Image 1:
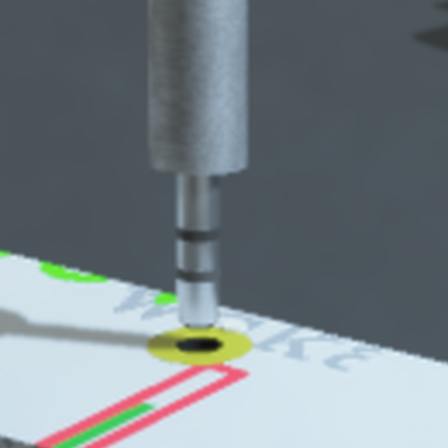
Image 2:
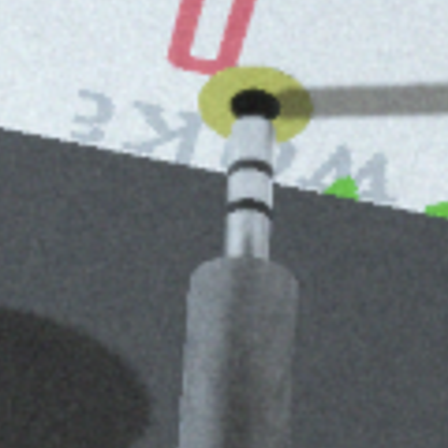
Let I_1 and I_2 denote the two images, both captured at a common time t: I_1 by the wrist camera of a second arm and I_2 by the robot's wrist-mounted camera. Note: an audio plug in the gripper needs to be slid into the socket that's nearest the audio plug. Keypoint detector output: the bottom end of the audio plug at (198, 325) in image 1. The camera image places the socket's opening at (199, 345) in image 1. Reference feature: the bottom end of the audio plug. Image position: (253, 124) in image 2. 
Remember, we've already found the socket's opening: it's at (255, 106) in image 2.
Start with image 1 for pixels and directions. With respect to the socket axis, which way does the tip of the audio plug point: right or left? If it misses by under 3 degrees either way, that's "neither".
neither
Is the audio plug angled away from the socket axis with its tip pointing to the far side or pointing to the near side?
Near side
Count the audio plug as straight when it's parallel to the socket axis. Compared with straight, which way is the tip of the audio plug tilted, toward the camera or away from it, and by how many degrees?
Toward the camera, 5°
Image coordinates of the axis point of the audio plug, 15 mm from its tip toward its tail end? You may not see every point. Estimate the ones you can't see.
(198, 152)
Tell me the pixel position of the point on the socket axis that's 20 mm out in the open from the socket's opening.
(193, 120)
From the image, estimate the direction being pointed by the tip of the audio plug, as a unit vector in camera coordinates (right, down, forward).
[-0.04, 0.96, 0.29]
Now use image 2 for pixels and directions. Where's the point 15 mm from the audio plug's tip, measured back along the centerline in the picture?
(243, 296)
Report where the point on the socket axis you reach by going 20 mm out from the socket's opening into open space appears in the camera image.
(235, 321)
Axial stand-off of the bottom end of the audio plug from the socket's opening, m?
0.0018 m
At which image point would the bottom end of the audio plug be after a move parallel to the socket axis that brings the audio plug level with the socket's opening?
(255, 106)
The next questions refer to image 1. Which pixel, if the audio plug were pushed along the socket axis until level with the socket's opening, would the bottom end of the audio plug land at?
(199, 345)
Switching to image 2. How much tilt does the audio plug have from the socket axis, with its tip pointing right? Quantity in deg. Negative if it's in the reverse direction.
-1
